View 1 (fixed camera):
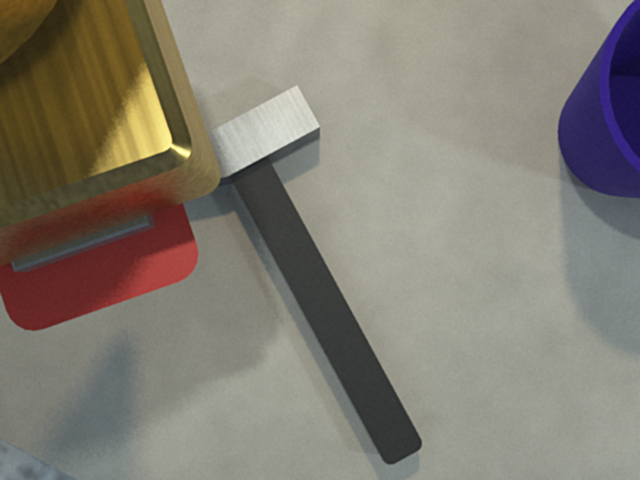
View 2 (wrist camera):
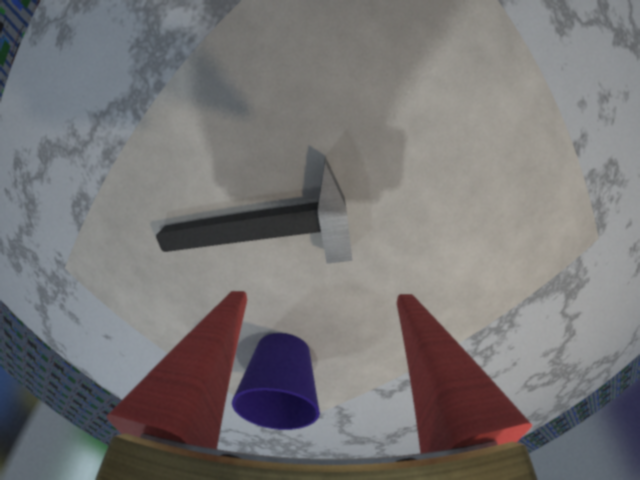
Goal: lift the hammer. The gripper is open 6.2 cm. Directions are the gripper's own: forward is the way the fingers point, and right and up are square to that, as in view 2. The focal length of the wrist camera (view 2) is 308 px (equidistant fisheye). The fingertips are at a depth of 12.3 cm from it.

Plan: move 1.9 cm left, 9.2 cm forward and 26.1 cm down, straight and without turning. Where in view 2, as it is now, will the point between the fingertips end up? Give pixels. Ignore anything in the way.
(303, 411)

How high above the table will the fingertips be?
4.4 cm

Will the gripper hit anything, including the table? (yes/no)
yes
